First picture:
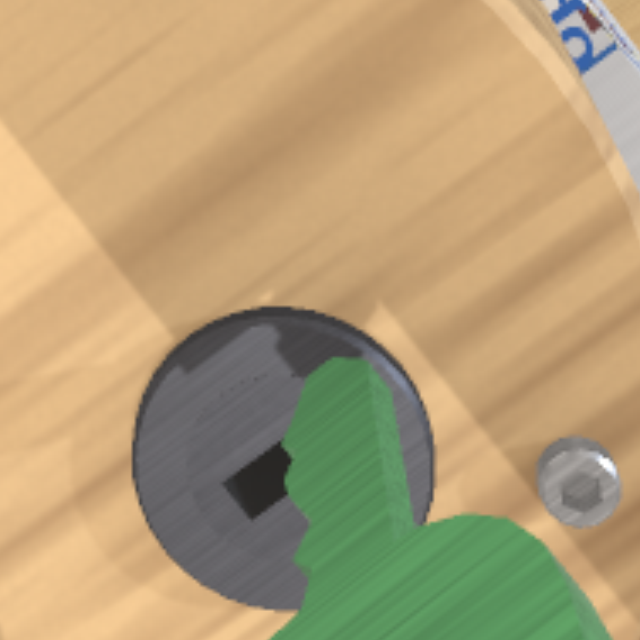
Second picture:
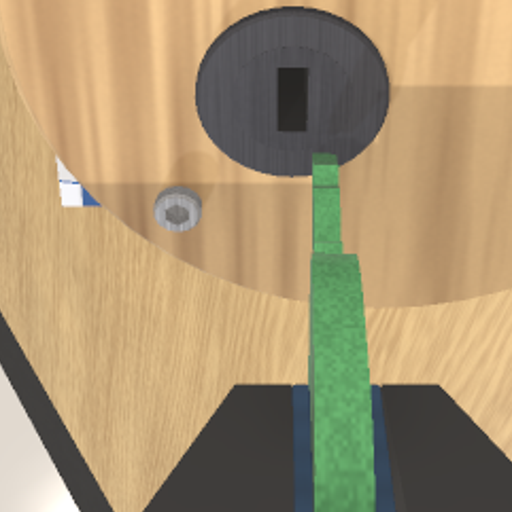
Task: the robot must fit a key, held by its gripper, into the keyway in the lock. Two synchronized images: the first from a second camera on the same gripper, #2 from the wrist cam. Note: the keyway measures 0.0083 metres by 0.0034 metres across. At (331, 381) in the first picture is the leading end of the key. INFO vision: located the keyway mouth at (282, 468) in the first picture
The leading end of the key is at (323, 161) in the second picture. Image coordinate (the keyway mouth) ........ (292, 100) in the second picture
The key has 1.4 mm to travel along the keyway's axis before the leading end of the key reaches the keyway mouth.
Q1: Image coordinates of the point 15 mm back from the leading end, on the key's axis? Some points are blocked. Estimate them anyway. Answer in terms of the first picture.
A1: (348, 542)
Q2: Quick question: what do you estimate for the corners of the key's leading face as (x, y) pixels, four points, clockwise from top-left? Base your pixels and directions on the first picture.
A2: (307, 376), (332, 356), (356, 386), (330, 406)
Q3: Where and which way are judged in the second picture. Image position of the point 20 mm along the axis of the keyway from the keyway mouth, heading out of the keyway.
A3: (295, 225)
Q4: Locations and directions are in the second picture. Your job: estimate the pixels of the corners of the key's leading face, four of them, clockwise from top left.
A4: (312, 153), (335, 153), (335, 169), (312, 169)
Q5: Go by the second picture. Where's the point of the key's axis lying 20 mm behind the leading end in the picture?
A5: (329, 307)
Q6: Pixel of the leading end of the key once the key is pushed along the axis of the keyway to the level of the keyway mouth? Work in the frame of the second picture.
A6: (323, 154)
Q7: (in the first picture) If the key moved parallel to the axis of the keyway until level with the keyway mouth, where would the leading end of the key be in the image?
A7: (331, 369)
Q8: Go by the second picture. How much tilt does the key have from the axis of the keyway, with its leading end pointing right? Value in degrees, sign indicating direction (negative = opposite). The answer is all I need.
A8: 1
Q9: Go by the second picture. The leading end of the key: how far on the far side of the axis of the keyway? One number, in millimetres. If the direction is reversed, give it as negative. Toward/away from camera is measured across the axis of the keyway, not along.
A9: 7.4
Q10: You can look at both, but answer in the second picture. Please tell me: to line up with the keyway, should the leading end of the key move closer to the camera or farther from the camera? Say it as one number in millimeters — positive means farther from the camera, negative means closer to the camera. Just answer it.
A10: -7.4
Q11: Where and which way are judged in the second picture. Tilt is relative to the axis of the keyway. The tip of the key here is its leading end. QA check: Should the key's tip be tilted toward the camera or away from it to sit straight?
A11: The tip should be tilted 3° away from the camera.
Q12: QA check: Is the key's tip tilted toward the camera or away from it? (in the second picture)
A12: The tip is tilted 3° toward the camera.
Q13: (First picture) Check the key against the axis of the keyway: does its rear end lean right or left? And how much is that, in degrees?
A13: 3° right
